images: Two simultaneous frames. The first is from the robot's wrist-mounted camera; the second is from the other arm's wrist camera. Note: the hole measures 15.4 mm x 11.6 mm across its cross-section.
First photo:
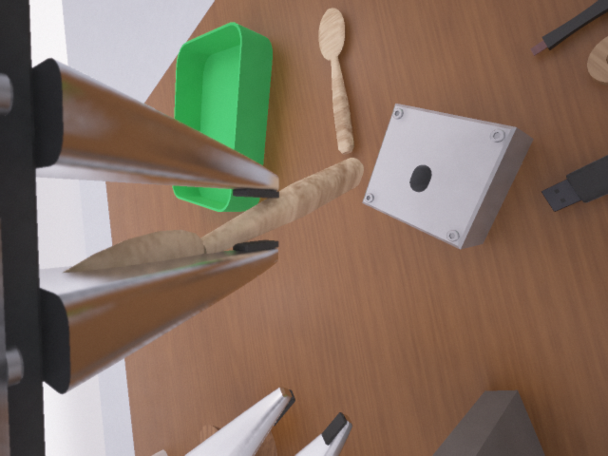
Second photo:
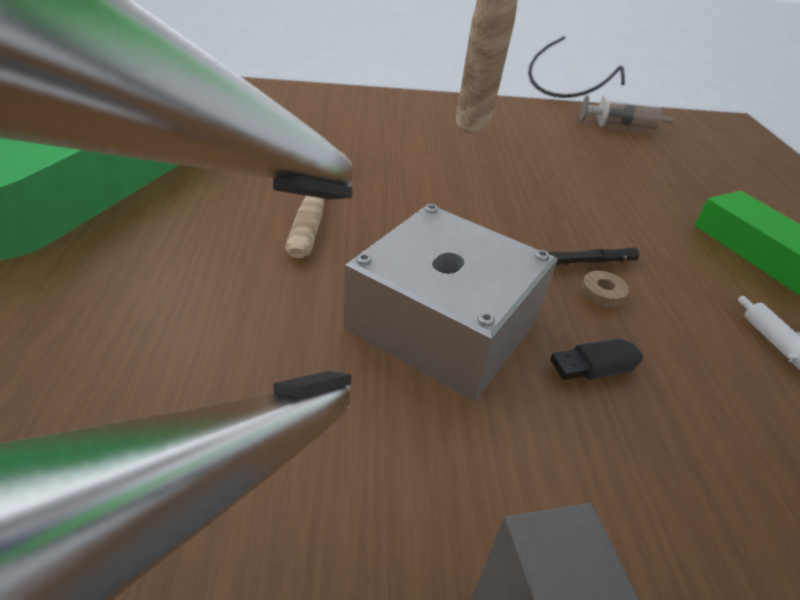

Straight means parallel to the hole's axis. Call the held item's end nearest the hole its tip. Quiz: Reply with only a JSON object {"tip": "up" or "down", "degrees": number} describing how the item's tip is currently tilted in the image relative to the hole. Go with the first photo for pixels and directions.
{"tip": "up", "degrees": 19}
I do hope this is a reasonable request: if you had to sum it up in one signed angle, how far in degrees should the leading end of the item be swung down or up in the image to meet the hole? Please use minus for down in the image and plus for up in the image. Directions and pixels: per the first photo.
-19°
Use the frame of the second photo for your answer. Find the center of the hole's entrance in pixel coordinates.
(448, 262)
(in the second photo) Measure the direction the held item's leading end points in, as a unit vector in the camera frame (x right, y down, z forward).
[-0.04, 0.49, 0.87]
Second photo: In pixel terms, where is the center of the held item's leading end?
(472, 126)
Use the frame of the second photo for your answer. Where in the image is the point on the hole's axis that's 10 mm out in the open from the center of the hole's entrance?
(451, 243)
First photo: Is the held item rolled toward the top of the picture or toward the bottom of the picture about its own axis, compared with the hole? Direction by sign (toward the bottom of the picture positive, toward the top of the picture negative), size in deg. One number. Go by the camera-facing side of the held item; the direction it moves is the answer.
12
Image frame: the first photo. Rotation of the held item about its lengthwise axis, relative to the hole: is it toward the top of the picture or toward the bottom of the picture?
Down
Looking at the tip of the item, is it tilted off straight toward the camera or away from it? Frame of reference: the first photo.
Away
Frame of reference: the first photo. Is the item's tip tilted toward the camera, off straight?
No.
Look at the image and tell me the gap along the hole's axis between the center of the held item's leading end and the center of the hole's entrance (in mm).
58.7 mm
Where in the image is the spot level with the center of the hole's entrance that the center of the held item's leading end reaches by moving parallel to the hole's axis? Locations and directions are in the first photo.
(420, 178)
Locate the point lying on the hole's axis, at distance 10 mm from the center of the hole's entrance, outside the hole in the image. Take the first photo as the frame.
(411, 177)
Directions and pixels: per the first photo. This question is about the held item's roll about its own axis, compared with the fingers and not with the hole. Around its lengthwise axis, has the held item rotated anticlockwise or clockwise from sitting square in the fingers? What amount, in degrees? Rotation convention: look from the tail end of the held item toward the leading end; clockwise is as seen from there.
Clockwise, 33 degrees
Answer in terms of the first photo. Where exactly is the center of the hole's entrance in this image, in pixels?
(420, 178)
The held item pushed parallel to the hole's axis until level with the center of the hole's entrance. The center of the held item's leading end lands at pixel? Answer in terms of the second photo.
(448, 263)
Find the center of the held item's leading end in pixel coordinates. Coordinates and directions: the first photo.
(357, 170)
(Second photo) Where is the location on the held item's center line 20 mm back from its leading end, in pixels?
(481, 77)
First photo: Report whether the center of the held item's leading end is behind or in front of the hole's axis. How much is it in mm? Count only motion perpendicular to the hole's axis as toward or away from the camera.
0.0 mm
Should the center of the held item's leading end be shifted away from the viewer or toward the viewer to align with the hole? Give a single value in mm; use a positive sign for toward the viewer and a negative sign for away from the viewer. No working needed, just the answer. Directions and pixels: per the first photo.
0.0
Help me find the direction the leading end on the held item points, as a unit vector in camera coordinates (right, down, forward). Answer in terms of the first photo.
[0.64, -0.39, 0.66]
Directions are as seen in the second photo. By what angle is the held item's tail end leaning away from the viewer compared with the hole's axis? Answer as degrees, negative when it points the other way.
-20
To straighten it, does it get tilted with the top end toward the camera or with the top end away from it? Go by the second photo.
Top away
